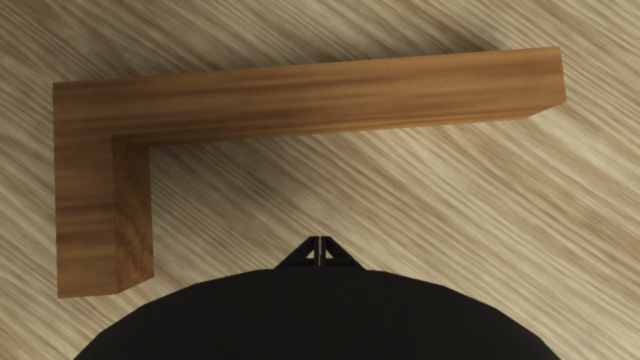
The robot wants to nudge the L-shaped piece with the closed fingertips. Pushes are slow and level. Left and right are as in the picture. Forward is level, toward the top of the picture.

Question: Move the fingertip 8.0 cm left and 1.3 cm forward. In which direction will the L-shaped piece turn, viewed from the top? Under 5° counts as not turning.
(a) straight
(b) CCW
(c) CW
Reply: c

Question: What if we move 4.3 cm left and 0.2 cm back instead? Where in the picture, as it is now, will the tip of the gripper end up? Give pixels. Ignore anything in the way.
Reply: [176, 247]
